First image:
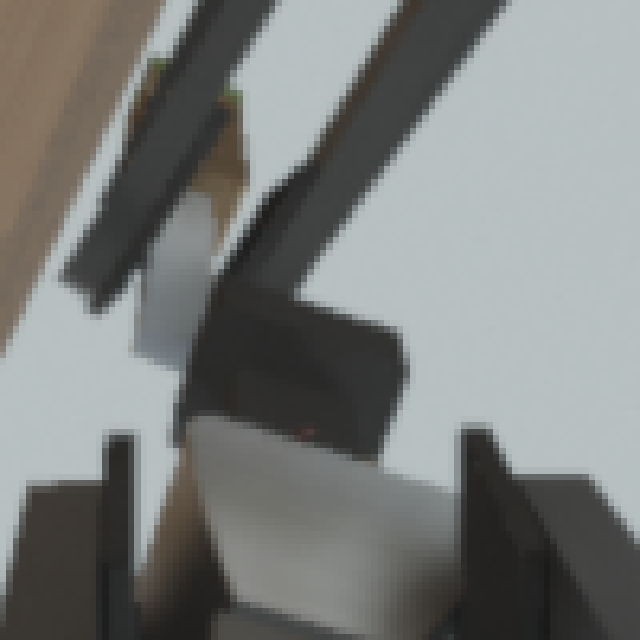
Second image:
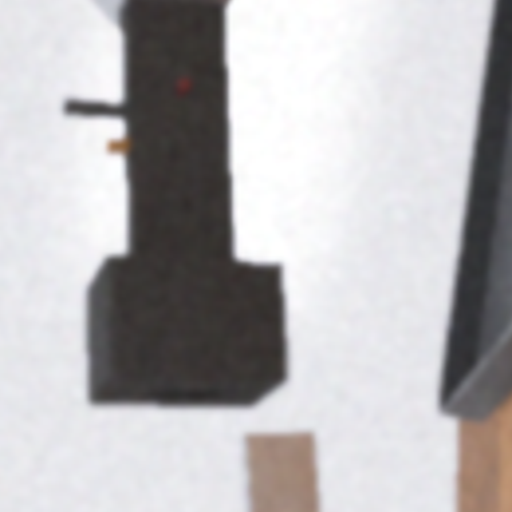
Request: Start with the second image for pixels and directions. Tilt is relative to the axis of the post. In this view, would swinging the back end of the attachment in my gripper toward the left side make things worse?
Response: No
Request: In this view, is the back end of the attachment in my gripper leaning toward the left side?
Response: No
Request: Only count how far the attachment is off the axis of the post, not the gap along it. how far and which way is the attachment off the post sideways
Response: 8 mm left
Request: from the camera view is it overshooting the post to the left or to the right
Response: to the left
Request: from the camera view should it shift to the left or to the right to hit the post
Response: to the right
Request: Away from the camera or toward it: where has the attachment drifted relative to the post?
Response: Toward it
